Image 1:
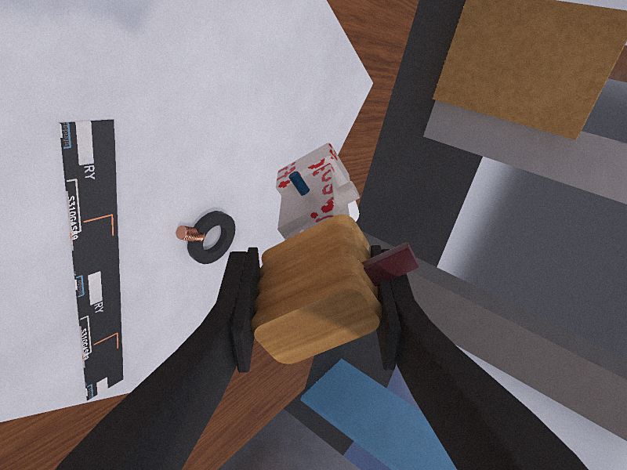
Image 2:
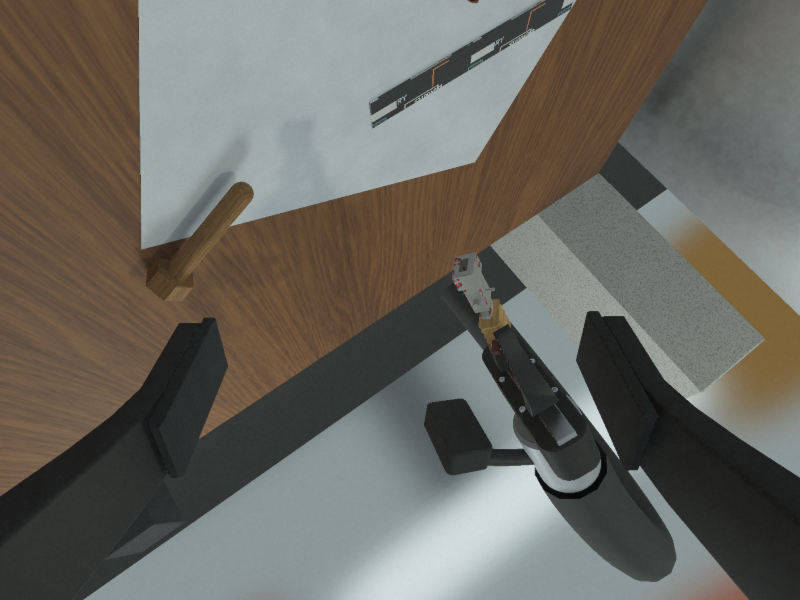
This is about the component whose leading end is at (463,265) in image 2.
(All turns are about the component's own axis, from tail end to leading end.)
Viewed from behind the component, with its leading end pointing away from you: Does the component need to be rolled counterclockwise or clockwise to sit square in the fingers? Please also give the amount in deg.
30° clockwise
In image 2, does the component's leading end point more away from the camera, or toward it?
toward
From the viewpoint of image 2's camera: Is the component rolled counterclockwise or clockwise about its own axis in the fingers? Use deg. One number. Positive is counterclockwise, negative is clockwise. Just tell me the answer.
-30
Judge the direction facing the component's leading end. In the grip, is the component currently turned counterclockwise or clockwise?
clockwise
